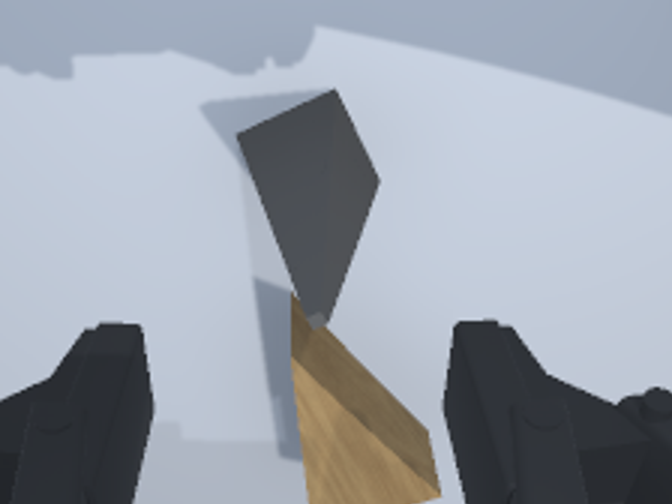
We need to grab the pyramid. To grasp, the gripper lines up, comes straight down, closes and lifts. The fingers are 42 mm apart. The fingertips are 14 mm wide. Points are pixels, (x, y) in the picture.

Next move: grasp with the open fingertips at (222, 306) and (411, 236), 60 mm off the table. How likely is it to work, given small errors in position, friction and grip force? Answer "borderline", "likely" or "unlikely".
likely
